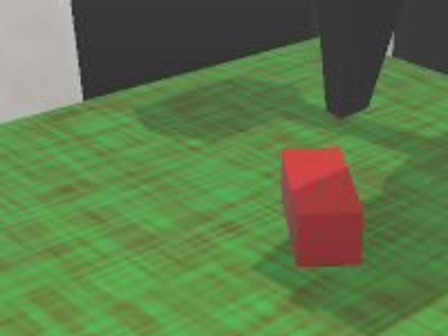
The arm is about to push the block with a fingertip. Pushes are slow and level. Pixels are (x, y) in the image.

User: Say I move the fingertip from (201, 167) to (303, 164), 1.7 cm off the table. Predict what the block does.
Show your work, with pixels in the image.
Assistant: In the image, it goes mostly right.
The center of mass is at (319, 204). Projected to the push's height, it's at (319, 192).
The push's line passes above the center of mass.
Pushing right, above the center of mass, turns it clockwise.
Answer: It slides, and turns clockwise by about 25° (seen from above).
